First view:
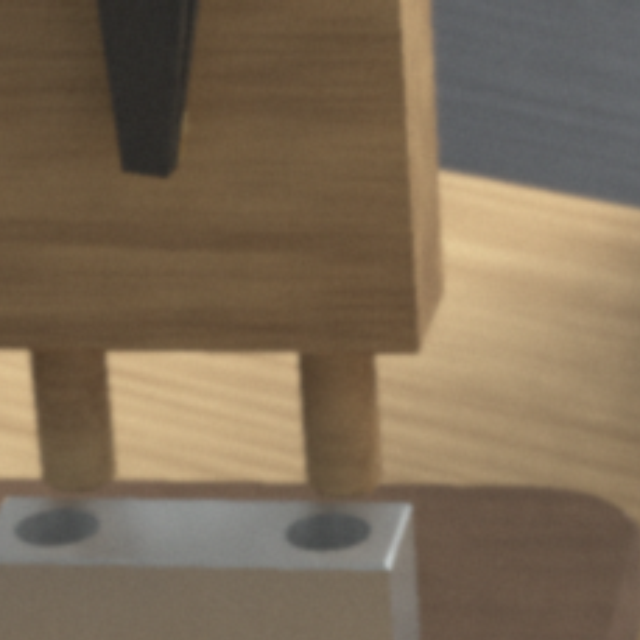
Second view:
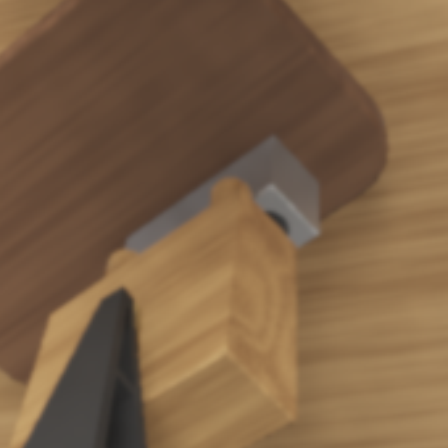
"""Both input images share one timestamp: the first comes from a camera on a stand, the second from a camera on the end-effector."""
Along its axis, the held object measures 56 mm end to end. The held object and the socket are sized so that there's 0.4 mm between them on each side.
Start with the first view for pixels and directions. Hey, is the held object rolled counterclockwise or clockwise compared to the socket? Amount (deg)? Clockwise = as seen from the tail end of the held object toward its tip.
1 degree clockwise

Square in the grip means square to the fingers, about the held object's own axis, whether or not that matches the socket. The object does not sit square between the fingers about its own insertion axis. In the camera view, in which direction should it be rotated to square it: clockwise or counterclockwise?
Clockwise

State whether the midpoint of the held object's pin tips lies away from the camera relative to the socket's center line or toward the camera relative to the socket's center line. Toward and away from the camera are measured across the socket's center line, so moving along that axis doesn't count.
Away
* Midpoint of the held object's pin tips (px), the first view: x=211, y=482
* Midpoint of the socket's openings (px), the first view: x=191, y=529
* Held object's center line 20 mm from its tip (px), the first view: x=194, y=274
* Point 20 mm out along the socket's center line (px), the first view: x=174, y=319
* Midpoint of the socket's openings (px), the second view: x=214, y=265
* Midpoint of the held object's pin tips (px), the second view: x=178, y=229
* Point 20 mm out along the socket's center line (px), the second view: x=206, y=335
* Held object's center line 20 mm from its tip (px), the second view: x=167, y=296
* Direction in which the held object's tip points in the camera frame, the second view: [0.17, -0.41, 0.90]
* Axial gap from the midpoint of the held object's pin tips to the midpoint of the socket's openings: 0.1 mm
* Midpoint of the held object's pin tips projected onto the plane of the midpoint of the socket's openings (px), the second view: x=178, y=228
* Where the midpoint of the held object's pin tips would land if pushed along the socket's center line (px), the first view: x=211, y=483
